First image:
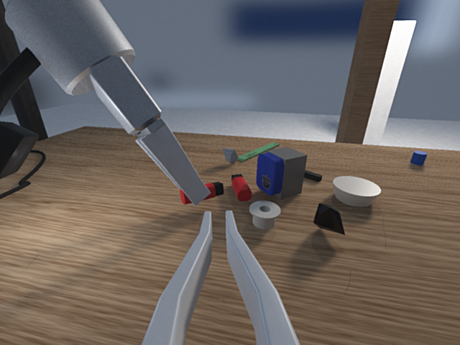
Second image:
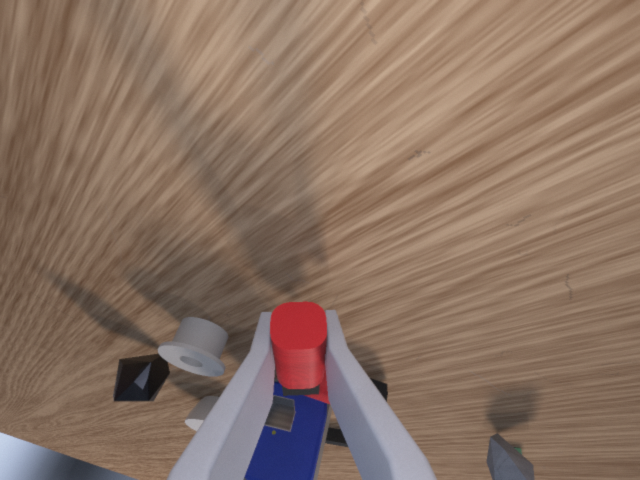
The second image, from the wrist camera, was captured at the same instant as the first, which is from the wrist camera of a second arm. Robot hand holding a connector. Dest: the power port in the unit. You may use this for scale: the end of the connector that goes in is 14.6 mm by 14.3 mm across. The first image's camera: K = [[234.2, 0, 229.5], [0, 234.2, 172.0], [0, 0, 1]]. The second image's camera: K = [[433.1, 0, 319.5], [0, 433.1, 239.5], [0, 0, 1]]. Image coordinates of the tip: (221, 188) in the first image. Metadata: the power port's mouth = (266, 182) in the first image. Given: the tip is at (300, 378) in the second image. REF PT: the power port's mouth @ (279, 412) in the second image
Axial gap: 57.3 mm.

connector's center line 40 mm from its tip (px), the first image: (189, 195)
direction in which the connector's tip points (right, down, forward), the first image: [0.89, -0.18, 0.41]
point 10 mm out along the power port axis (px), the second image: (278, 406)
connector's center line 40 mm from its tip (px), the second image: (299, 336)
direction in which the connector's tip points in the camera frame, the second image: [-0.02, 0.61, 0.79]
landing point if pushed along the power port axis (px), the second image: (305, 418)
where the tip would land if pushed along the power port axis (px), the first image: (259, 178)
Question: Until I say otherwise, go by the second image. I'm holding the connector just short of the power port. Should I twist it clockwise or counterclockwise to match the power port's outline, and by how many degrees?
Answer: Clockwise, 16.2 degrees.
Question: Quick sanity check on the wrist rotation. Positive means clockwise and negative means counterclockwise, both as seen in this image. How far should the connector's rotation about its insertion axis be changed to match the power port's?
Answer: 16.2°
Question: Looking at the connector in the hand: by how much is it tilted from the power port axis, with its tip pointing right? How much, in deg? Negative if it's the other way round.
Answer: -1.6
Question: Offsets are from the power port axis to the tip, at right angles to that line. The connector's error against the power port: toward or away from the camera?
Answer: Toward
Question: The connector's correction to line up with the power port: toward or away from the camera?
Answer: Away
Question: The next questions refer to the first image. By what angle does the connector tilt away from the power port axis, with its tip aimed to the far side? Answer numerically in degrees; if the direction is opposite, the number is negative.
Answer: -1.5
